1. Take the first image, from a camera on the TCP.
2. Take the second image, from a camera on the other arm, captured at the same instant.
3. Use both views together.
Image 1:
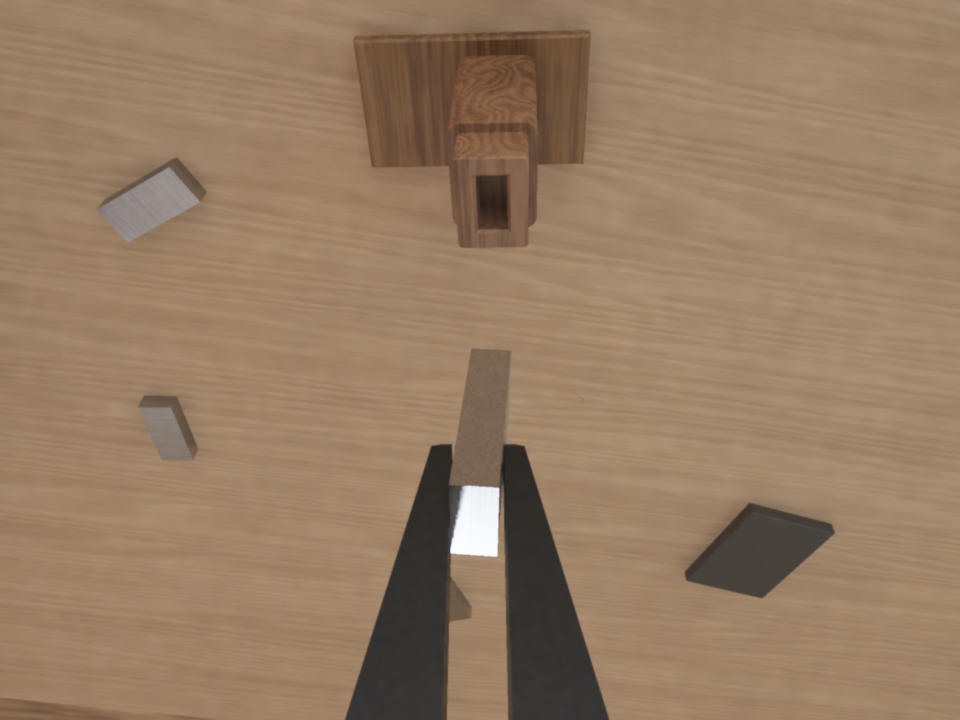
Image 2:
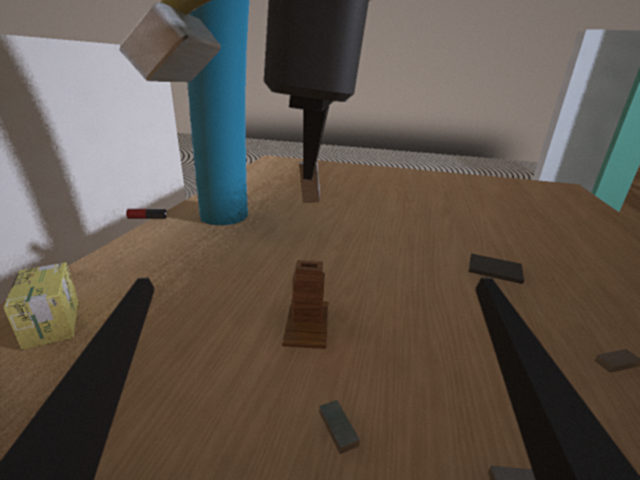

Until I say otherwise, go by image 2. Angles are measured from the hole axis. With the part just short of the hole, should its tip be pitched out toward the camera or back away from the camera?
Out toward the camera

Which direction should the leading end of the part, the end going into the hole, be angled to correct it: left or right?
left

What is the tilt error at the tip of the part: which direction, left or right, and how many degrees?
Right, 6°

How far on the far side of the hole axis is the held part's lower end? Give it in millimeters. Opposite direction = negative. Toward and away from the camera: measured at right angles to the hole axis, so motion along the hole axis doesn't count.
1.2

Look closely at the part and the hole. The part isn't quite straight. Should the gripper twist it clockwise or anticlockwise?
anticlockwise

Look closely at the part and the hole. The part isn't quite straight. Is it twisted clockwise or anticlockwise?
clockwise
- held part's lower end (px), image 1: (490, 381)
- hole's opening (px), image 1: (492, 205)
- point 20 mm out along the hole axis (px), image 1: (489, 259)
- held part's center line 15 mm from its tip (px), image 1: (482, 446)
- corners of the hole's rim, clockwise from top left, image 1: (475, 177), (507, 177), (507, 231), (478, 231)
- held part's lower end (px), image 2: (311, 201)
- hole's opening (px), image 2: (309, 264)
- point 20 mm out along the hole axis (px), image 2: (309, 242)
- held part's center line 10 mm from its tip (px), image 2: (310, 188)
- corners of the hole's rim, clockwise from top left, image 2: (301, 262), (317, 263), (316, 267), (300, 266)
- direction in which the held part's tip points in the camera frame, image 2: [0.08, 0.88, 0.46]
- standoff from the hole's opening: 53.4 mm
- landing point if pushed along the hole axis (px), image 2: (309, 264)
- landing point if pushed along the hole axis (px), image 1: (497, 206)
